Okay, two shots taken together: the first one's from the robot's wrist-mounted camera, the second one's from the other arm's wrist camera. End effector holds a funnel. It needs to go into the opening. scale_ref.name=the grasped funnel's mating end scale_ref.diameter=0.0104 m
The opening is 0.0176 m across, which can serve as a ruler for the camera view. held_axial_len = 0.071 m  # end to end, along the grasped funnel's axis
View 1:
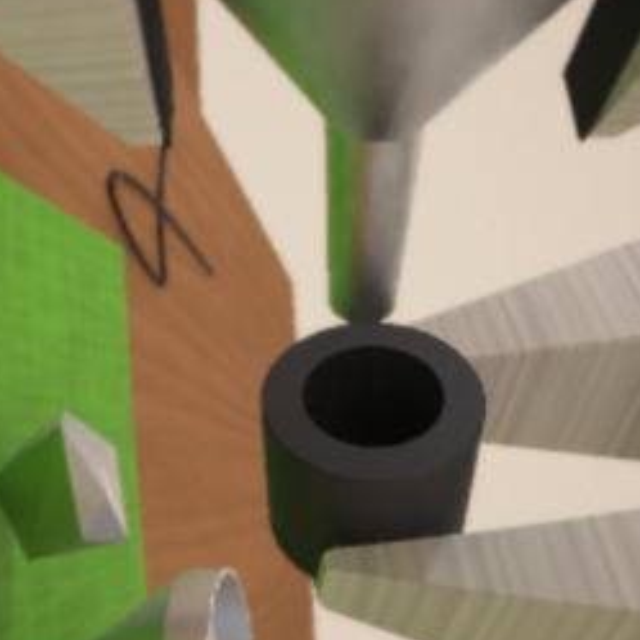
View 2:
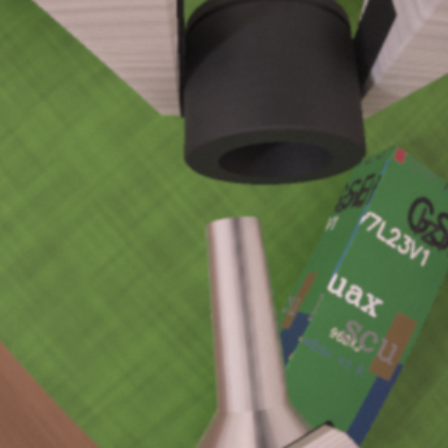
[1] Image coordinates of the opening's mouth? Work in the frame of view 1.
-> (373, 394)
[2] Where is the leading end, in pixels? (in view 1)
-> (361, 299)
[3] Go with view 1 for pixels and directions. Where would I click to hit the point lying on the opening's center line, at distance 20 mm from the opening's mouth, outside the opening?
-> (379, 262)
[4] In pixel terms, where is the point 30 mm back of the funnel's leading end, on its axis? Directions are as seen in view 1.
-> (377, 85)
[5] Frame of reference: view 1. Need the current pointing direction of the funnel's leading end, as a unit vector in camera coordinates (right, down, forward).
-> [0.03, 0.67, 0.74]
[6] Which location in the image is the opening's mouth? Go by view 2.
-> (275, 161)
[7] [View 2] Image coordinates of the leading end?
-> (232, 223)
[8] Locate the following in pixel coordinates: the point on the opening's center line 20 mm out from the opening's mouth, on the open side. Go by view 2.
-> (279, 294)
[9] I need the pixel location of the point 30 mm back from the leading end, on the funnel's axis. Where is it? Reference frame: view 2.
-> (255, 426)
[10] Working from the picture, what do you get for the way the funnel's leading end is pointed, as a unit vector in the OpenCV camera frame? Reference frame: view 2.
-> [-0.10, -0.97, 0.22]
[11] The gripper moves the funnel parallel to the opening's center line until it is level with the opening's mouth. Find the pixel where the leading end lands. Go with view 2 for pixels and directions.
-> (231, 162)
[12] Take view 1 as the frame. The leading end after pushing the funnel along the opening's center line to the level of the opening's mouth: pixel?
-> (360, 357)
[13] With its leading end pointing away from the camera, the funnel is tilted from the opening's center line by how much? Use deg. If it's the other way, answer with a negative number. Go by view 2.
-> 0.4
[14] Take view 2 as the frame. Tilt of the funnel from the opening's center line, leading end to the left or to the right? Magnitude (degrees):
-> left, 6.1°
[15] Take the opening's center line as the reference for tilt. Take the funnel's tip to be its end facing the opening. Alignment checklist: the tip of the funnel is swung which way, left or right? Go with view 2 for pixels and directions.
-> left
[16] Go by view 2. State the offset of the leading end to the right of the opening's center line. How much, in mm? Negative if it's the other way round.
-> -7
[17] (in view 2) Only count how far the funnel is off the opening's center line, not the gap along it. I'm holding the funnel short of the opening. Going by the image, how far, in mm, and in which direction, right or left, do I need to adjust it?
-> 7 mm, right
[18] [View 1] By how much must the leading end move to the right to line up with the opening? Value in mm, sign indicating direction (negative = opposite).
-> 2
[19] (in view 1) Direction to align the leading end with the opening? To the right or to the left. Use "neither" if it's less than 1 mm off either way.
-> right
